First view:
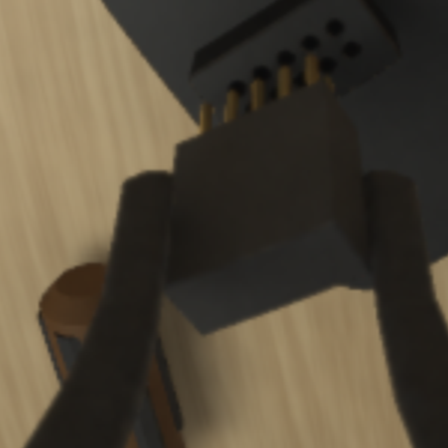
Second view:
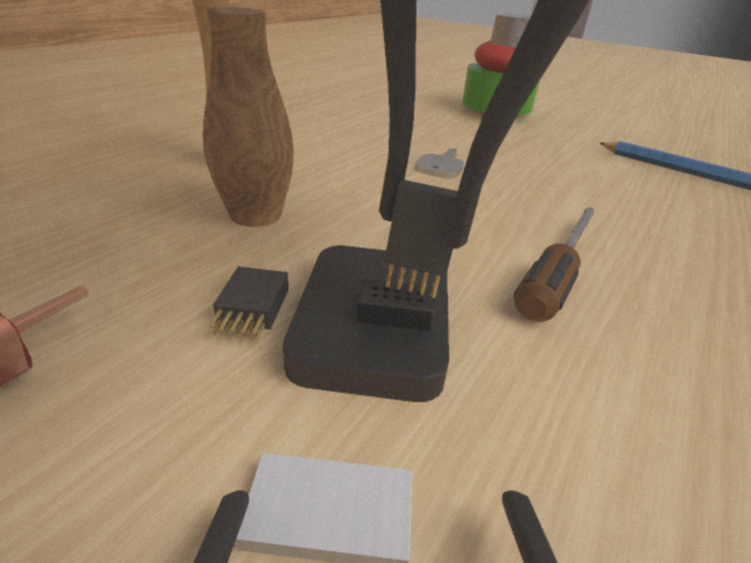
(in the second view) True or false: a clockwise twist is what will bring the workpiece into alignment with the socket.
False
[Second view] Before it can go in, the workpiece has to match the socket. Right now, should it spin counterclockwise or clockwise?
counterclockwise
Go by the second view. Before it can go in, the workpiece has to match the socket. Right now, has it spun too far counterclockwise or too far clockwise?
clockwise
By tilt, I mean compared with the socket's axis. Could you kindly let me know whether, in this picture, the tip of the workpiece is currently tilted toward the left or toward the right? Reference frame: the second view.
The tip is tilted toward the left.
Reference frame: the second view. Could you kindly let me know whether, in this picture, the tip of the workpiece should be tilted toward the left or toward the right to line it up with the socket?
The tip should be tilted toward the right.
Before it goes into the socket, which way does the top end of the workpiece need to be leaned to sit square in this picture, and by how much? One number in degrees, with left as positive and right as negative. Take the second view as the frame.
5°
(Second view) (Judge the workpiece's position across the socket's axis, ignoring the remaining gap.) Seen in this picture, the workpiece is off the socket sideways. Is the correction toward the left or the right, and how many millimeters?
Toward the left, 3.9 mm
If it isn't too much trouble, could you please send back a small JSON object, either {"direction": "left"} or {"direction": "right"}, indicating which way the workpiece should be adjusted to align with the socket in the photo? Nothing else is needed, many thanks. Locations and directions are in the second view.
{"direction": "left"}
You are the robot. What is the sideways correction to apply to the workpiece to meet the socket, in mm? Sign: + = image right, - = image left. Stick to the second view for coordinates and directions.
-3.9 mm
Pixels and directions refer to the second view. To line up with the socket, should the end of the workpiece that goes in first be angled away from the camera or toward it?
away
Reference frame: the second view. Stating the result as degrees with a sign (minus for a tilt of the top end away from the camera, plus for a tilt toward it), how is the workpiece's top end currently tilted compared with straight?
-10°
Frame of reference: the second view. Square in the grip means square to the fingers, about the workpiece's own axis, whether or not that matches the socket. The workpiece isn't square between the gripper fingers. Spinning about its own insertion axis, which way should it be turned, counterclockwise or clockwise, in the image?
clockwise
